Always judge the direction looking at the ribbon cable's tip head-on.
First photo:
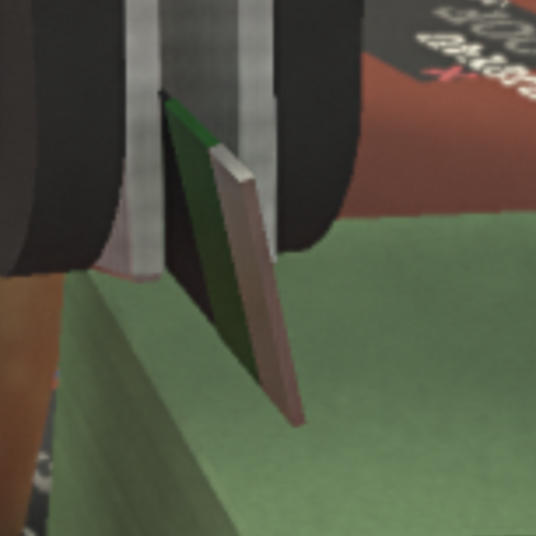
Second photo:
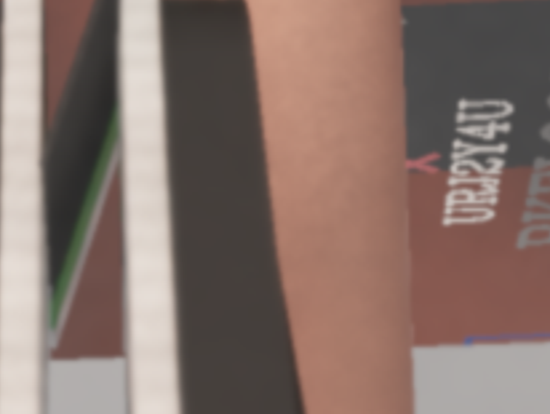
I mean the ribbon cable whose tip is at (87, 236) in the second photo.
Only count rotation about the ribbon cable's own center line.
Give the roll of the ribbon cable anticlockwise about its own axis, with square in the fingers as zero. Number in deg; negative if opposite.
+18
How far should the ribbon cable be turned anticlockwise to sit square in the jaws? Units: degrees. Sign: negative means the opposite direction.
-18
